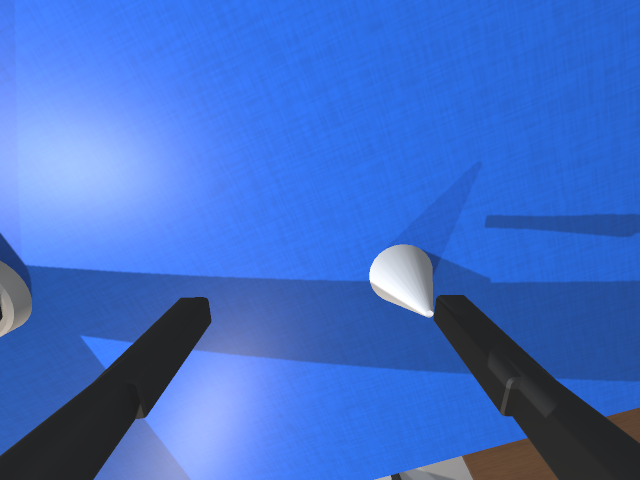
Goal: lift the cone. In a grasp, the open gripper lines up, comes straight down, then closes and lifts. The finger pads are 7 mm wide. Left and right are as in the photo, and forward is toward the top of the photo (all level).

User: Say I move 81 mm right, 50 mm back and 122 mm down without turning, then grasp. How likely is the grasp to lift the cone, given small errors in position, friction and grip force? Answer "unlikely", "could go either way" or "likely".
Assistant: unlikely
